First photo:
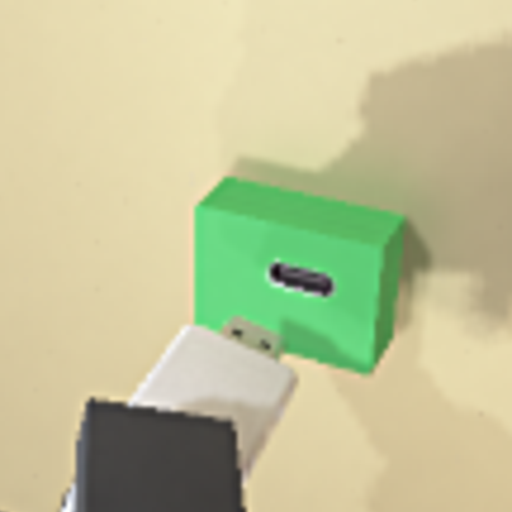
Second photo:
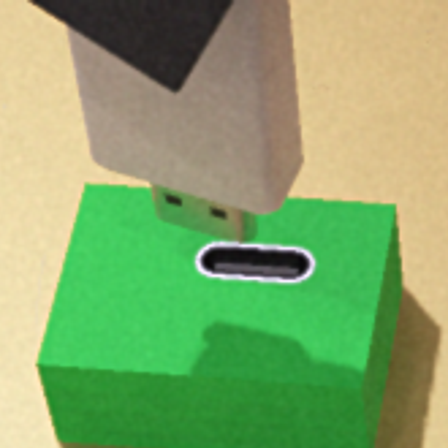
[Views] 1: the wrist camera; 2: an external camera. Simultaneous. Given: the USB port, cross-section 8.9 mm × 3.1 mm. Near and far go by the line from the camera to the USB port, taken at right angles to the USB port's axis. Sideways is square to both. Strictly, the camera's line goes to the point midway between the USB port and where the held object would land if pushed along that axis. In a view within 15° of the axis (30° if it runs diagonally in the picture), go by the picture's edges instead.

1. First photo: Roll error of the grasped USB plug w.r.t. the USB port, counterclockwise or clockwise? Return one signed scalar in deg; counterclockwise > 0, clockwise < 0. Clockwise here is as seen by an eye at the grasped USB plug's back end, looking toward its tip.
-13

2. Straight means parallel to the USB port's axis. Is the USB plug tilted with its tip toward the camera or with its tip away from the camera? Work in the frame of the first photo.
It's tilted 2° with its tip toward the camera.

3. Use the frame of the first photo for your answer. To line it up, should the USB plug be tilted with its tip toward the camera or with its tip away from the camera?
Tilt it 2° with its tip away from the camera.

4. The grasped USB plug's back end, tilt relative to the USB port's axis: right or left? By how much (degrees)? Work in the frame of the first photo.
Right, 4 degrees

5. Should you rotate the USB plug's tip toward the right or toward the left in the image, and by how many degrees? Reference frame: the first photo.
Toward the right, 4°

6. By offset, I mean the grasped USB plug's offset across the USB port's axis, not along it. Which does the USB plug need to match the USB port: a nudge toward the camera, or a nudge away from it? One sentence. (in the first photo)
It needs a nudge toward the camera.

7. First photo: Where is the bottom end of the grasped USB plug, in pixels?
(258, 331)

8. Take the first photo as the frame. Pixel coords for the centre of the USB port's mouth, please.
(301, 279)

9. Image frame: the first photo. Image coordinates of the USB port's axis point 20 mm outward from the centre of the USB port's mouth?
(238, 358)

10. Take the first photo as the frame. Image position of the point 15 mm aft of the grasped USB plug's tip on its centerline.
(213, 402)

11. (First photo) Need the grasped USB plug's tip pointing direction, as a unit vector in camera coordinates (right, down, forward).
[0.43, -0.48, 0.77]

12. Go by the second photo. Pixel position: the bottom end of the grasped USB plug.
(206, 222)

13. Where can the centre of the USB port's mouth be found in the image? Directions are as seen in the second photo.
(255, 262)

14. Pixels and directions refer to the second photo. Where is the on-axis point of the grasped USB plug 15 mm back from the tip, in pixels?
(187, 88)

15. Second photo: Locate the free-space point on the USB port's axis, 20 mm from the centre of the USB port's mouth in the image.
(226, 79)

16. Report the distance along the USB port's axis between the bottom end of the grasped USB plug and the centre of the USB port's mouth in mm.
8.5 mm

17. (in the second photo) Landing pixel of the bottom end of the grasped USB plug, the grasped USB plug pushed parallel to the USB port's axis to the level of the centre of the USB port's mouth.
(219, 296)

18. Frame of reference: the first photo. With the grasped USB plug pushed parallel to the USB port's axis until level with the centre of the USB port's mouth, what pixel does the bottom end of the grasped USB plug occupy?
(283, 299)

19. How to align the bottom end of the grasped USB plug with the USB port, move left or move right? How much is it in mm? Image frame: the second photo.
Right, 3.2 mm
